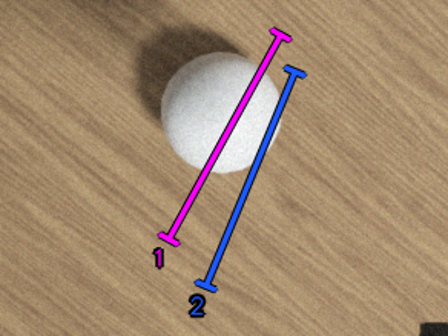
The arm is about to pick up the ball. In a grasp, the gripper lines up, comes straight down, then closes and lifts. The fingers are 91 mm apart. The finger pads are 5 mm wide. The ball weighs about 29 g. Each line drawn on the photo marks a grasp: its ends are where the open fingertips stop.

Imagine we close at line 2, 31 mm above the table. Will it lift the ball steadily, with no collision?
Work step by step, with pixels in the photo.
Open fingertips: (206, 285) and (294, 71)
Way in: clear.
The fingers overlap it by 7 mm from their tips.
They only catch its edge, so the first finger pushes it aside.
Answer: No.
